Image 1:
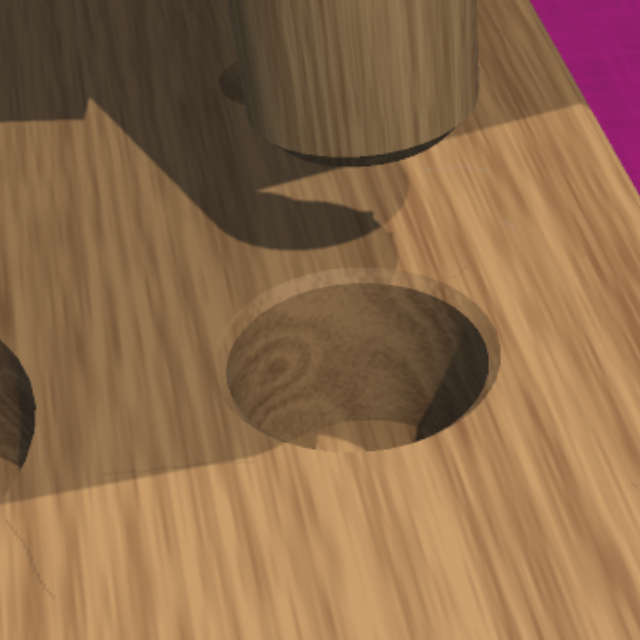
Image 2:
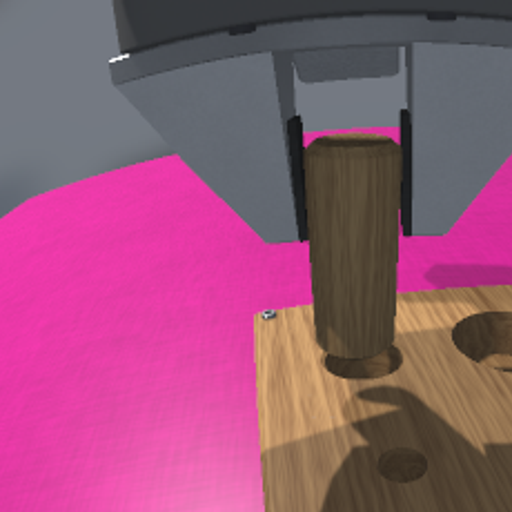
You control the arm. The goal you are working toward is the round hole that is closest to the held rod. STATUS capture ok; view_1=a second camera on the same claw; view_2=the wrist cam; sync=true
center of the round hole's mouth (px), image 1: (356, 354)
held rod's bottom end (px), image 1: (364, 119)
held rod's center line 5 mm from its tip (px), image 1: (358, 63)
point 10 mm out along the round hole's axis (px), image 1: (350, 257)
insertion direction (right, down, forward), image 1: [0.03, 0.63, 0.77]
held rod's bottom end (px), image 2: (355, 342)
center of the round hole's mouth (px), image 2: (363, 356)
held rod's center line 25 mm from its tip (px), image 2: (353, 253)
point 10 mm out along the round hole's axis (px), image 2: (361, 326)
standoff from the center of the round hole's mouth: 13.5 mm
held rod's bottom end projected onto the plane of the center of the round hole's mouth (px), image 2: (358, 384)
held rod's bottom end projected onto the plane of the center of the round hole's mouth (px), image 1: (371, 252)
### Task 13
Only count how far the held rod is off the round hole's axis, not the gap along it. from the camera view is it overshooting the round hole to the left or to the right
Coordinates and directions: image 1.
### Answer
to the right
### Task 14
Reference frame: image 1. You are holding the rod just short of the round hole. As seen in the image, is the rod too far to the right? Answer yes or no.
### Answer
Yes
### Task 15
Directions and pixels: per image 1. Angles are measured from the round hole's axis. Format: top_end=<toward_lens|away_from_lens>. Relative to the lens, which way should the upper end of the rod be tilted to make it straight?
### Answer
top_end=toward_lens
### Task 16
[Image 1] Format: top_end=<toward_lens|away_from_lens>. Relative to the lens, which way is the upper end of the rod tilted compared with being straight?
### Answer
top_end=away_from_lens
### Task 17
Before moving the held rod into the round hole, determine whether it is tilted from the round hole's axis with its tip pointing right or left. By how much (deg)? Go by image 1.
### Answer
2.5° right
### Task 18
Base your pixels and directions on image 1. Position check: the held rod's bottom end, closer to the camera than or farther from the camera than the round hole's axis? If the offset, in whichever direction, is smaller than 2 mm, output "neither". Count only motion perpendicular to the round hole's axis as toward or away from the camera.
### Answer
farther
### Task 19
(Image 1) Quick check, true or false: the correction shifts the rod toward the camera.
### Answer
True
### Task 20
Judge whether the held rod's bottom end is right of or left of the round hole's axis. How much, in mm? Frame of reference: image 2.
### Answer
2.0 mm left
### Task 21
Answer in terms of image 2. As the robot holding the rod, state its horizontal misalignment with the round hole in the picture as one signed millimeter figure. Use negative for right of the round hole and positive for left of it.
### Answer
+2.0 mm
